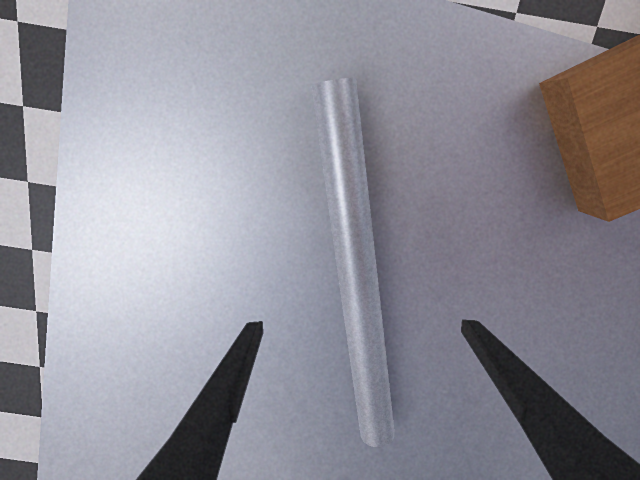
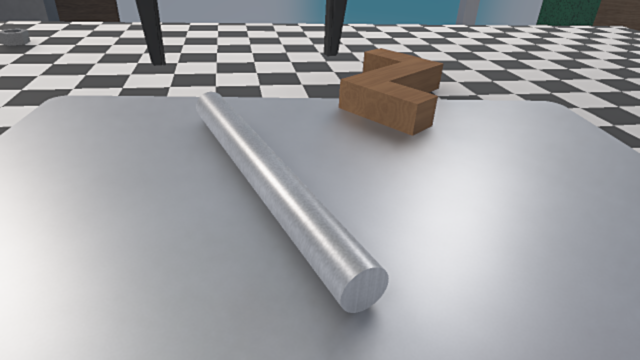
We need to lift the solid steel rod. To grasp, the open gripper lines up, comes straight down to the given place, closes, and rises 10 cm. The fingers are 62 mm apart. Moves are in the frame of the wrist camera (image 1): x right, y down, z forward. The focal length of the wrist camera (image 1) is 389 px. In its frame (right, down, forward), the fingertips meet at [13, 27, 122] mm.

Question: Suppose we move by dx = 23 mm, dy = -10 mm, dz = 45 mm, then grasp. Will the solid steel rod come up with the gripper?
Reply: Yes.
